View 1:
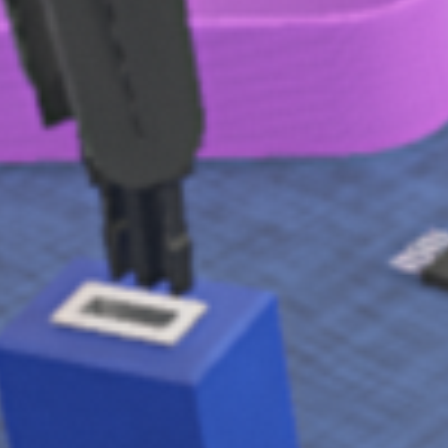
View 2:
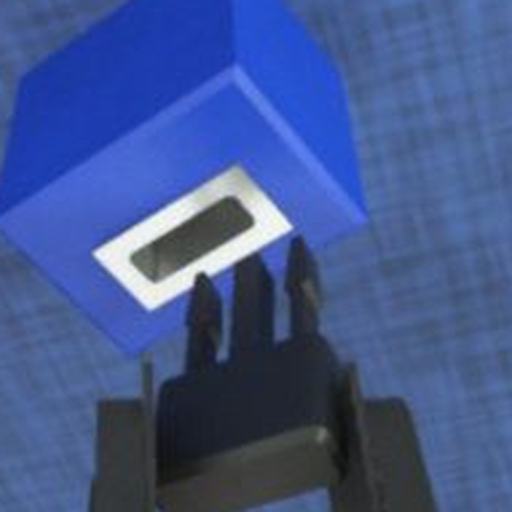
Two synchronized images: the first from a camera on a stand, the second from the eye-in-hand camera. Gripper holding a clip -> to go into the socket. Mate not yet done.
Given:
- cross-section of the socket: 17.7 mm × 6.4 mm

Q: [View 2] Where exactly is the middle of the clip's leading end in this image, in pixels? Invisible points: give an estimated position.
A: (255, 269)
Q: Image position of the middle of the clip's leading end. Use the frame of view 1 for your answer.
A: (152, 284)
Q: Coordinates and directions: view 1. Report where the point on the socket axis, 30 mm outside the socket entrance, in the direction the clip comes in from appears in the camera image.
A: (101, 161)
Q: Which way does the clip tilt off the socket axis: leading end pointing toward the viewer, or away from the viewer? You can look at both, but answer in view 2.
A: away
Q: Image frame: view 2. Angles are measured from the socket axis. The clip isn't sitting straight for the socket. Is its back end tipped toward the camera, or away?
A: Toward
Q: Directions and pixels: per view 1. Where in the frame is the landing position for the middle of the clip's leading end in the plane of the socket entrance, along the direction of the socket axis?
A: (160, 328)
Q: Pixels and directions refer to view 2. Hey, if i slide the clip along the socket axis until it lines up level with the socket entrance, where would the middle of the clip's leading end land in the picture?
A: (252, 227)
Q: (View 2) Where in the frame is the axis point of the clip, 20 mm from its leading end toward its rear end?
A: (250, 370)
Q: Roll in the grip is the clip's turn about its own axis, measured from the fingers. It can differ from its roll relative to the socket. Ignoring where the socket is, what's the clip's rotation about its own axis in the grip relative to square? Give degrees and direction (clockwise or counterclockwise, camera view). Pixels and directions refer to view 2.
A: 28° counterclockwise
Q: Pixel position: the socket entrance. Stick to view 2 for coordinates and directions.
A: (191, 240)
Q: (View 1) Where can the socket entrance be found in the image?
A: (129, 312)
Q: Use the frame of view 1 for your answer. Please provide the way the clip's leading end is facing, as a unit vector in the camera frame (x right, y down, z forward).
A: [0.00, 0.85, 0.53]
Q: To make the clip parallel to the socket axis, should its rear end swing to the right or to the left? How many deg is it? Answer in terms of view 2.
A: right, 4°
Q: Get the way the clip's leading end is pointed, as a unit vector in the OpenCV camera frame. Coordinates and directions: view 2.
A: [0.12, -0.53, 0.84]
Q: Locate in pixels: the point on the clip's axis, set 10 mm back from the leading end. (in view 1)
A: (145, 231)
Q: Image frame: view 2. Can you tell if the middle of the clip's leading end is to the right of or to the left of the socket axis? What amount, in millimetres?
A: right, 8 mm
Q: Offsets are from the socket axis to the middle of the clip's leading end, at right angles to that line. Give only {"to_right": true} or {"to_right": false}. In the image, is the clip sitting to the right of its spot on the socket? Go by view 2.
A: {"to_right": true}
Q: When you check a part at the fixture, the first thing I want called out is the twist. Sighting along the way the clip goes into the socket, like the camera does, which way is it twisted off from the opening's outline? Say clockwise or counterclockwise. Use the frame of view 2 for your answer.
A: clockwise
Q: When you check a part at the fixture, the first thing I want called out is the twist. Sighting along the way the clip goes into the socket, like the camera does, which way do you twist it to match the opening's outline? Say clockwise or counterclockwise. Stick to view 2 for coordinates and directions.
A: counterclockwise
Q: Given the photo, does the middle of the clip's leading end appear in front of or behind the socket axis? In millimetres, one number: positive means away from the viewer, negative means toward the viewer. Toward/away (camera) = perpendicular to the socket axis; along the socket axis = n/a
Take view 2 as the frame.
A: -2
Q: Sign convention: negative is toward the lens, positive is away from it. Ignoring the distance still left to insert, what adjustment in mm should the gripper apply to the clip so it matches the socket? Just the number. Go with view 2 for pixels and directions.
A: 2
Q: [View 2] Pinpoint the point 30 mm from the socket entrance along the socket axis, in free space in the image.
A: (191, 401)
